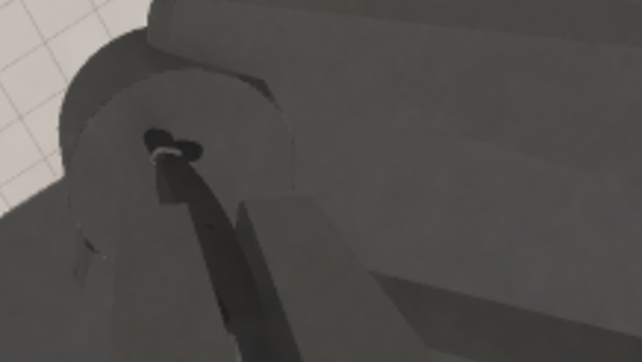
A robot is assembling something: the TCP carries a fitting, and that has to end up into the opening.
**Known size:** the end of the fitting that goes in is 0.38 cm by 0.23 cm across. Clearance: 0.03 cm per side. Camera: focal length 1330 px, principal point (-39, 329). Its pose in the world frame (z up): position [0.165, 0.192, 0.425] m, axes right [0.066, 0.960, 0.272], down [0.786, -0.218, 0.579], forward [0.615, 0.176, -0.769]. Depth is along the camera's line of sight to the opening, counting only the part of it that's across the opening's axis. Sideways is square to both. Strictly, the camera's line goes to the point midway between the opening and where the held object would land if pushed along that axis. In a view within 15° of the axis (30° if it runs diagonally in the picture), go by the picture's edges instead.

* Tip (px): (157, 137)
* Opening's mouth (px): (186, 150)
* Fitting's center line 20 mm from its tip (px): (190, 207)
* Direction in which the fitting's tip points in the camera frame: [-0.06, -0.52, 0.85]
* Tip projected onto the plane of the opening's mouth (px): (156, 133)
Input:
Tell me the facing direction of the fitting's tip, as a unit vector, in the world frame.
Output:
[0.11, 0.21, -0.97]
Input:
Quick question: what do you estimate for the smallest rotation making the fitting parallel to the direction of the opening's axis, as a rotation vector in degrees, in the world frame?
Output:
[3, 1, 0]
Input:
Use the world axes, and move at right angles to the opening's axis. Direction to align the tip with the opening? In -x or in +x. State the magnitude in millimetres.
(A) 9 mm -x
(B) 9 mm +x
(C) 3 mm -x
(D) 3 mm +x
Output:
D
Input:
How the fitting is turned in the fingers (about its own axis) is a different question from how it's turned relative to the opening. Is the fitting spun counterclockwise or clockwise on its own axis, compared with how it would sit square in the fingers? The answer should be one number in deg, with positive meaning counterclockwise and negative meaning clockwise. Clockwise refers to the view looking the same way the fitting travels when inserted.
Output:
-14
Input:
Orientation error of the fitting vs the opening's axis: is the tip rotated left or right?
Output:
Left
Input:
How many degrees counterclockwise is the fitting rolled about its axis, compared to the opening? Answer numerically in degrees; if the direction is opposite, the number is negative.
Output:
2
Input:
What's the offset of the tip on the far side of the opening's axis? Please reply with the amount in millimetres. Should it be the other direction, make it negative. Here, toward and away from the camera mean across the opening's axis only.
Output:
-4
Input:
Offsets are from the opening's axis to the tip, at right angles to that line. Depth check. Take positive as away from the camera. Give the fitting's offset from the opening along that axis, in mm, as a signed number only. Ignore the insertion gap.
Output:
-4
